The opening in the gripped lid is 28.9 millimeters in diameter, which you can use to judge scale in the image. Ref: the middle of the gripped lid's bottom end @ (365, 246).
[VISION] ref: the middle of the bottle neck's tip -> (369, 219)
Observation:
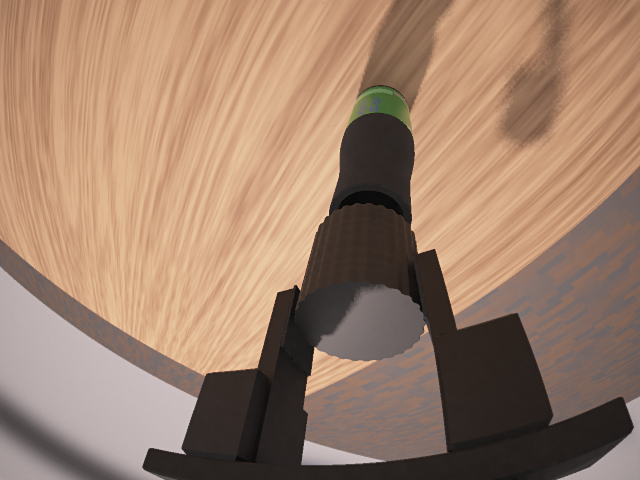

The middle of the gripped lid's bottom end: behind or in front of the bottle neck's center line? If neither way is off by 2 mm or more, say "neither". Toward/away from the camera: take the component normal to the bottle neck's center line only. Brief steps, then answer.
Leading end at (365, 246), bottle neck at (369, 219)
Gap along the axis ≈ 7.5 mm
Pushed straight on, it lands at (367, 232)
Its miss has a component of 12.5 px away from the viewer
Scale that way ≈ 2.38 px/mm
Offset = 12.5 / 2.38 = 5.3 mm
=> Behind
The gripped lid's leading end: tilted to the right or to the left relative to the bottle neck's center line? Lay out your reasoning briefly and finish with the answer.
Leading end at (365, 246)
30 mm back along its center line: (359, 322)
If it were straight, that would be at (353, 325)
The difference has a component of 5.5 px to the right
At about 3.96 px/mm, that's 5.5 / 3.96 = 1.4 mm
Its rear end leans asin(1.4 / 30) = 3° that way, so its leading end points to the left
=> Left
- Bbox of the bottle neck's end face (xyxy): [330, 185, 410, 249]
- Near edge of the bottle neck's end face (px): (374, 185)
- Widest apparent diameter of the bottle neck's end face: 80 px
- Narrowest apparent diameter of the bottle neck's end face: 64 px
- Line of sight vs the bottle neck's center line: 37 deg
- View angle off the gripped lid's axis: 39 deg
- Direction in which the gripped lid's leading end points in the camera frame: [0.15, -0.61, 0.78]
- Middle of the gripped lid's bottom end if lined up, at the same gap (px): (368, 234)
